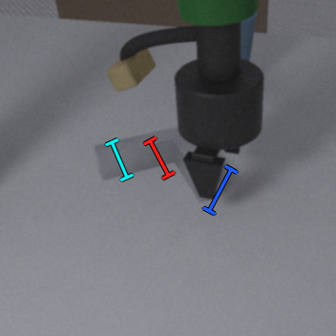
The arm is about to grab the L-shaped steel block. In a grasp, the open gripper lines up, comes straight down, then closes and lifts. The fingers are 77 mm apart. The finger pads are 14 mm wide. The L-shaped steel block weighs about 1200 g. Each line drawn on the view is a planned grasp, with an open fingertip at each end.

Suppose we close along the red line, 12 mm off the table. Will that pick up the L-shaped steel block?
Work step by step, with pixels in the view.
Open fingertips: [150, 140] and [168, 175]
Way in: clear.
The fingers overlap it by 23 mm from their tips.
Width at the pads: 23 mm
Once gripped, the pads press on it head-on.
Weight: about 1200 g
Center of mass: [165, 158], 24 mm horizontally from the middle of where it's gripped
The pads can hold that.
Answer: Yes
